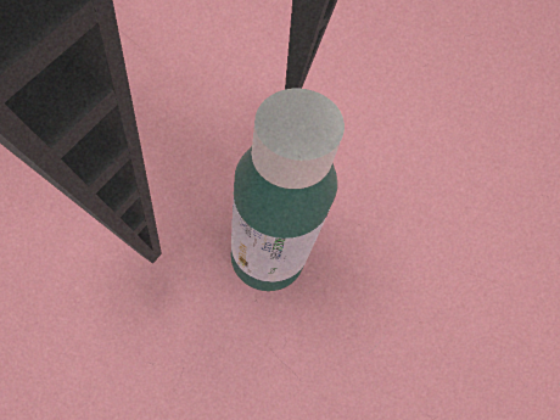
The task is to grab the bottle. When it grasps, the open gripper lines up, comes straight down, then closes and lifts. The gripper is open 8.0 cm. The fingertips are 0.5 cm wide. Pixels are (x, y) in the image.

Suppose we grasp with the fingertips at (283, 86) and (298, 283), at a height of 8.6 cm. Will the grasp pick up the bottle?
Yes.
